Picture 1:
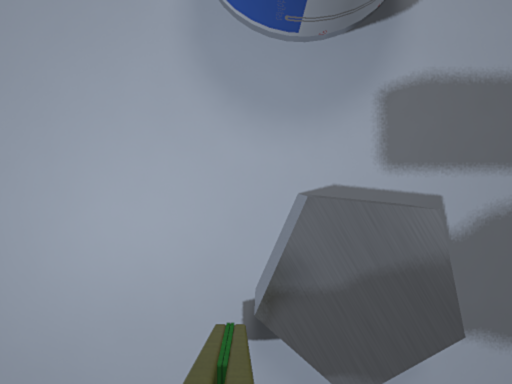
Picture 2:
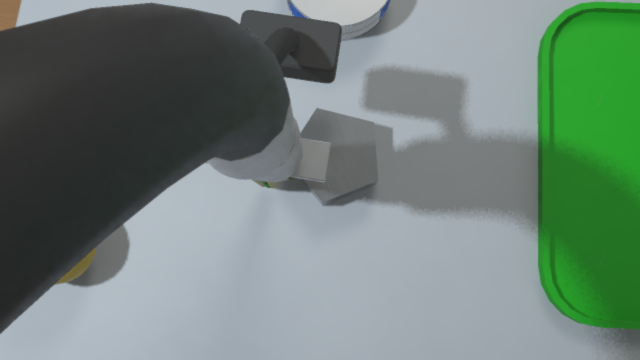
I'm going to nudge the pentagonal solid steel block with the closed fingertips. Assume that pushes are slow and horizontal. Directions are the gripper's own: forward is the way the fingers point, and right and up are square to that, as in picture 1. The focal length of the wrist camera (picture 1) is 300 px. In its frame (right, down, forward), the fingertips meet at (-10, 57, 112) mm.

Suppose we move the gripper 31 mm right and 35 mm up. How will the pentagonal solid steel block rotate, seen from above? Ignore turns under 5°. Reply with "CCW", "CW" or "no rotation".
CW
